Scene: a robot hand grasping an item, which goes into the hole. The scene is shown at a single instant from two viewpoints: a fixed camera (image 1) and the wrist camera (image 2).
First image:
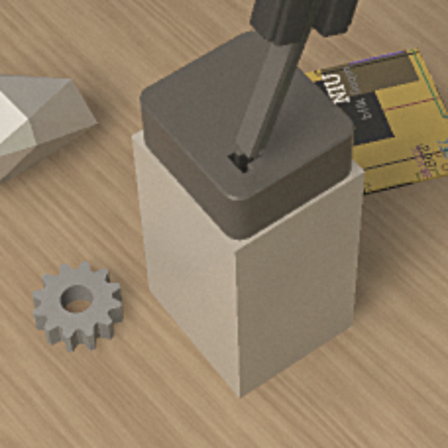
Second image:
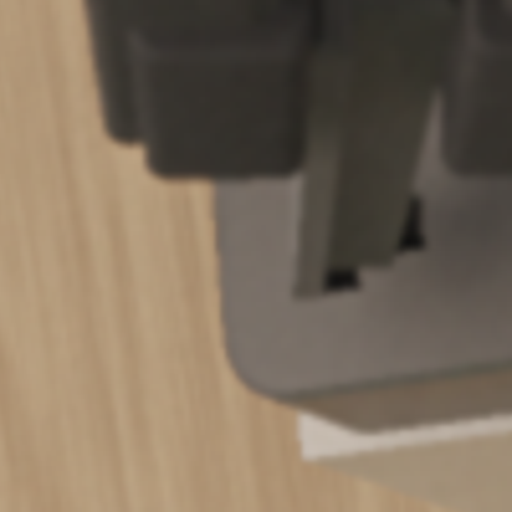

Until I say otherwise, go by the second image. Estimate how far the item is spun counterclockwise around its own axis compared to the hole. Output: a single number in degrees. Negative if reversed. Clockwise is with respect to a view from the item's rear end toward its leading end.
-4
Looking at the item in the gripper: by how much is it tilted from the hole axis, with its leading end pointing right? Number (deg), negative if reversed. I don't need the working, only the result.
-21
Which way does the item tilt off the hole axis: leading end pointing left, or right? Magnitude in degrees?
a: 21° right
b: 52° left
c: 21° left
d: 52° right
c
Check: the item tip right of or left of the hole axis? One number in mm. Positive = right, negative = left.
0.1
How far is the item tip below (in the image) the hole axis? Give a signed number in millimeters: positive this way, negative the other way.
2.9
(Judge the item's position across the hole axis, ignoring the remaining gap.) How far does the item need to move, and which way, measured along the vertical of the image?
2.9 mm toward the top
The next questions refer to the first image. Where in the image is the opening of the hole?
(246, 157)
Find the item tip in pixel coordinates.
(251, 149)
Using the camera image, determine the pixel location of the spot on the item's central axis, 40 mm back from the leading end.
(290, 46)
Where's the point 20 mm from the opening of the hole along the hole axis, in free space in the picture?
(245, 117)
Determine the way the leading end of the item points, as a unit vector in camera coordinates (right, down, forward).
[-0.22, 0.73, 0.64]
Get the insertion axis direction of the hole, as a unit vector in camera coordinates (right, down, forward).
[0.08, 0.61, 0.79]
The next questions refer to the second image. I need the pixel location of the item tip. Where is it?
(341, 248)
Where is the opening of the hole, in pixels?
(370, 230)
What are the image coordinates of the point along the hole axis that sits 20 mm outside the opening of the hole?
(284, 174)
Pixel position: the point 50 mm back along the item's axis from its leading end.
(374, 40)
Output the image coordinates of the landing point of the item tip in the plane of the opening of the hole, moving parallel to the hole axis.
(372, 267)
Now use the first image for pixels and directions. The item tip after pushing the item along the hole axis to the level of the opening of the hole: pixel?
(251, 163)
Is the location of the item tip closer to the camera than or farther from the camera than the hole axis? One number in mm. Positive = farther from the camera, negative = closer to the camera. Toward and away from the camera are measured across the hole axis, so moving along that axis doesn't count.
-2.4
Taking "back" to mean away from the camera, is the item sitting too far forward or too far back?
too far forward
